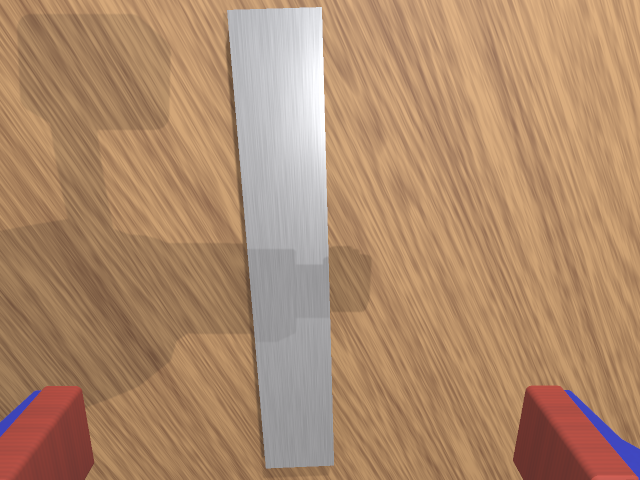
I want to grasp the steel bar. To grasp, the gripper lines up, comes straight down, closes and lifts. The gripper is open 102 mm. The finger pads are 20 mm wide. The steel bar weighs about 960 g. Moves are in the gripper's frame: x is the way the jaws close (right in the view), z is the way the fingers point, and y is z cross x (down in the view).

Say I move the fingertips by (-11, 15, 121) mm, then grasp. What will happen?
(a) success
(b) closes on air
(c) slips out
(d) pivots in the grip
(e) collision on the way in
b

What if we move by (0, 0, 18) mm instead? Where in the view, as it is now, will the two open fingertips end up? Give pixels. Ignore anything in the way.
(119, 379) and (489, 378)
